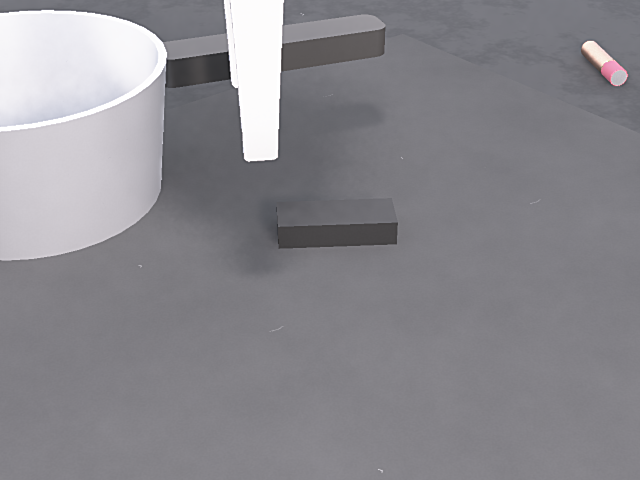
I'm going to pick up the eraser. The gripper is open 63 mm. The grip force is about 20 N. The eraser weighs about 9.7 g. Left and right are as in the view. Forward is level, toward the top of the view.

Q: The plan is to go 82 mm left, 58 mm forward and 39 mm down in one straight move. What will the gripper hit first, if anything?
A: The pan
